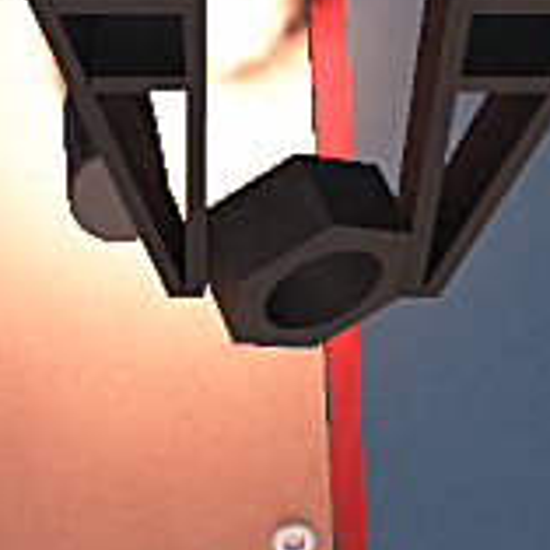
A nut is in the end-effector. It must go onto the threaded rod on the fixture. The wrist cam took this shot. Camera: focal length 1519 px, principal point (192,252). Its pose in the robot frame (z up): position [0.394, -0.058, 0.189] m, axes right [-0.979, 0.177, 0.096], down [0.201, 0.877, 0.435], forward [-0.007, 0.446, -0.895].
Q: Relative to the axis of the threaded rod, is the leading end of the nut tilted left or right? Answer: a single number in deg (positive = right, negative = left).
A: -8

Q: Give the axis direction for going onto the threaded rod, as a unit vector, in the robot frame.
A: [0.00, 0.00, -1.00]

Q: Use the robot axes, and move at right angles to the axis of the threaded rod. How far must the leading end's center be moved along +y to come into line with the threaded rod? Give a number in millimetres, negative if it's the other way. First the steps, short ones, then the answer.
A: Move right ≈ -14.3 mm, along [-1.00, -0.04, 0.00]
Move to the far side ≈ -2.5 mm, along [-0.04, 1.00, 0.00]
y: -14.3 × -0.04 + -2.5 × 1.0 = -1.9 mm
=> -1.9

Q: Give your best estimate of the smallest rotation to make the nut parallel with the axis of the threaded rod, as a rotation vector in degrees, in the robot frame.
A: [29, 10, 0]

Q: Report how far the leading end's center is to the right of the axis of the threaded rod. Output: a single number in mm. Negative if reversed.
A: +14.3

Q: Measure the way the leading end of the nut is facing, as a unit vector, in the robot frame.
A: [0.17, -0.48, -0.86]

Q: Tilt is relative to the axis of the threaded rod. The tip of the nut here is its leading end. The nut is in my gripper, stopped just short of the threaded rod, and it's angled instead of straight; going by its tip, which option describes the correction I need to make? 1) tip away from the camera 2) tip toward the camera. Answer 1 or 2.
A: 1

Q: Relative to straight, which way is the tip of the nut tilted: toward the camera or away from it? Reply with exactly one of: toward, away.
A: toward
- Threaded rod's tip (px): (119,198)
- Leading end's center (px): (287,216)
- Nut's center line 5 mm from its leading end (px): (308,259)
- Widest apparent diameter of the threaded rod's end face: 103 px
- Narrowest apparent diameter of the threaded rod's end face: 94 px
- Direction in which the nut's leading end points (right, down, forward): [-0.33, -0.76, 0.56]
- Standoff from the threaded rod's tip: 7.2 mm
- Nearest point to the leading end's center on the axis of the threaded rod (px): (124,231)
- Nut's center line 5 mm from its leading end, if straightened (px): (295,240)
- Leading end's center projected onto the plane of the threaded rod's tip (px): (275,184)
